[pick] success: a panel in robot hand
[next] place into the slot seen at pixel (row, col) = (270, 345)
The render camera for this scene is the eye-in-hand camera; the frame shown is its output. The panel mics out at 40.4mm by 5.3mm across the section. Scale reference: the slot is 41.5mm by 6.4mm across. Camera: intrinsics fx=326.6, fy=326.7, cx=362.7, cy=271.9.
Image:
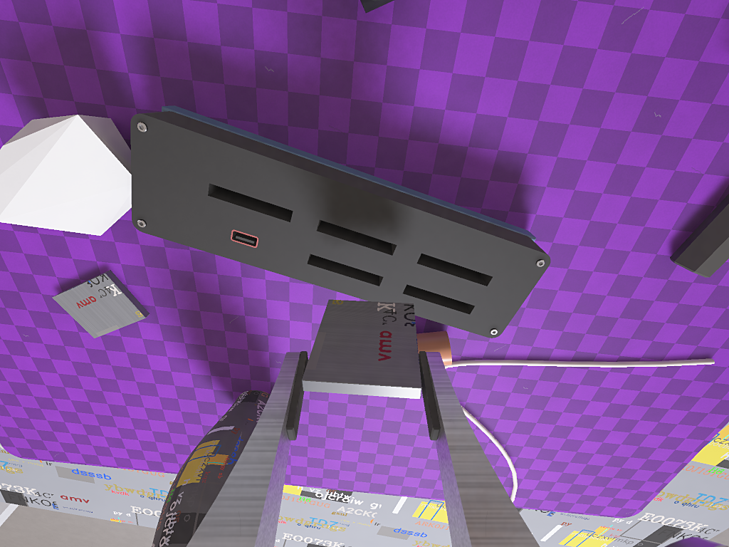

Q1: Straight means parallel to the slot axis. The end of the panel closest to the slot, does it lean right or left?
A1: It leans right.

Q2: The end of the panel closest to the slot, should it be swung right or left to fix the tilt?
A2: It should be swung left.

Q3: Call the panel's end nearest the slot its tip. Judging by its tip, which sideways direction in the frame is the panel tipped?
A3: Right

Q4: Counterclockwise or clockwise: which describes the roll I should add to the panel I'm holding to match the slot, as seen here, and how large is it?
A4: Clockwise, 19°.

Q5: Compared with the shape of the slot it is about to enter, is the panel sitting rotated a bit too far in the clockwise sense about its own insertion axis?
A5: No

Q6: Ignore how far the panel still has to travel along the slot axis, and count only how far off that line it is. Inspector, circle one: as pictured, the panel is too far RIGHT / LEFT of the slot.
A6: Right

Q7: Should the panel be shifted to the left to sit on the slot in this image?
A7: Yes

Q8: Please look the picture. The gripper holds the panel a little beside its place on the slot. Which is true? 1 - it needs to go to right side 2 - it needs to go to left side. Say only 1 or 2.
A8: 2

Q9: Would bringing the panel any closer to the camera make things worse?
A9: No
